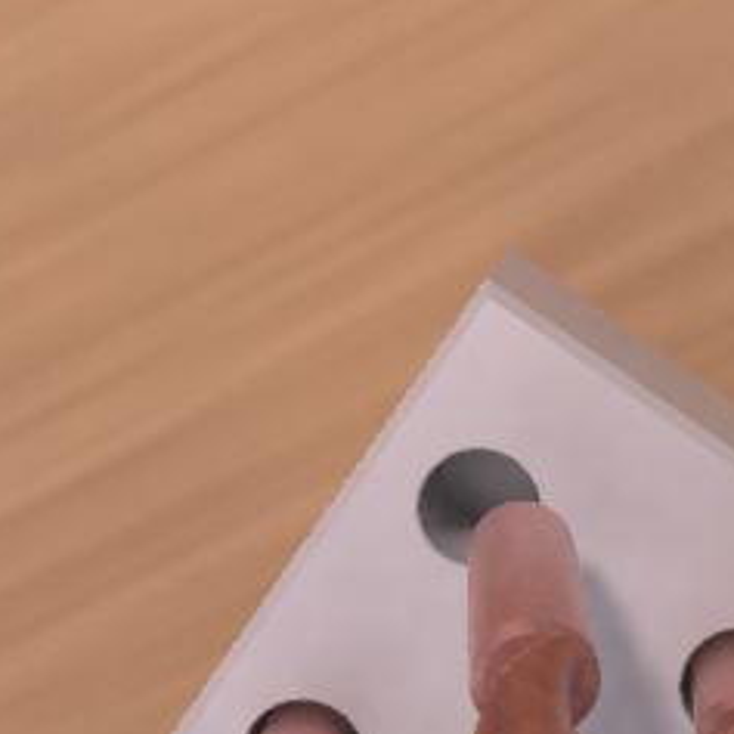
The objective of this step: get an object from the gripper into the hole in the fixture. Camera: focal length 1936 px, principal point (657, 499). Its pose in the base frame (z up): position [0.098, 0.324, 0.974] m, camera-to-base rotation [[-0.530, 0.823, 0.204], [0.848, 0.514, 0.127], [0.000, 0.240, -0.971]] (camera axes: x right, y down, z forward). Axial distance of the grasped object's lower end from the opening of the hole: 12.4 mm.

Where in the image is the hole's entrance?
(479, 509)

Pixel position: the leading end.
(521, 550)

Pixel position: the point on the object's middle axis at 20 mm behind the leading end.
(527, 610)

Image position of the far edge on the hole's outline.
(462, 565)

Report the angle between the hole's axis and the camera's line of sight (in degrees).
15°

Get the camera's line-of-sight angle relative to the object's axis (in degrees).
16°

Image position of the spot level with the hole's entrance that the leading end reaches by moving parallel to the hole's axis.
(529, 518)

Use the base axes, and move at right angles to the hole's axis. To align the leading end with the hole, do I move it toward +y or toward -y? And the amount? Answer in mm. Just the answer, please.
-y, 5.0 mm

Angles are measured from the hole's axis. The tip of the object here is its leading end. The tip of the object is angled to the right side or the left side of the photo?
It is angled to the left side.

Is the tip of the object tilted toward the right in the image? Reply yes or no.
no

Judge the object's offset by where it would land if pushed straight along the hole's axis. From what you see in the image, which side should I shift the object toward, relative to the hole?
The left

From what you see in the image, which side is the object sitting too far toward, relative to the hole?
The right

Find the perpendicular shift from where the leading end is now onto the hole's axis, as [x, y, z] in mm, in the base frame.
[2.0, -5.0, 0.0]

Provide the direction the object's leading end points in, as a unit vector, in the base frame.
[0.05, -0.08, -1.00]
